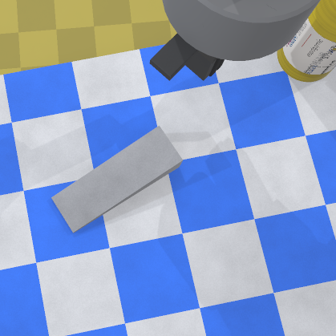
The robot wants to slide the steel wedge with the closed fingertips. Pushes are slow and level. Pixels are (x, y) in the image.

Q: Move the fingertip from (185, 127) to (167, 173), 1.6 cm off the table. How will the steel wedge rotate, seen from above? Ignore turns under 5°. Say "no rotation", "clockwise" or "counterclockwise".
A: clockwise

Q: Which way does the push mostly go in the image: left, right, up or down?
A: down
